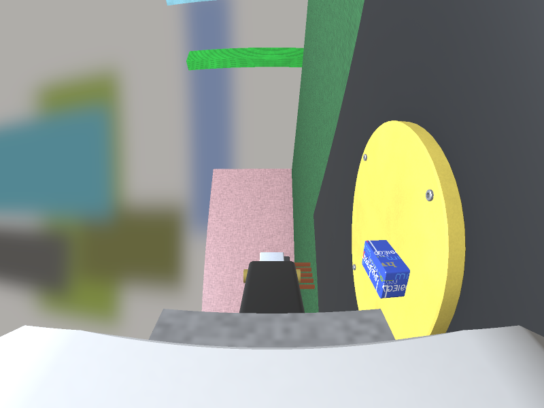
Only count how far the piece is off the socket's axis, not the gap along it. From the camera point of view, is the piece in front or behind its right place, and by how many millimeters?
In front, 6.9 mm

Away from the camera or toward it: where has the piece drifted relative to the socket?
Toward it

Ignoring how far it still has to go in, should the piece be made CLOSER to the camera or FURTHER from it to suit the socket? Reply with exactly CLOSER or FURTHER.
FURTHER

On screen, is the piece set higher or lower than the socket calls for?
lower

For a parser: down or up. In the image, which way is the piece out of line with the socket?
down
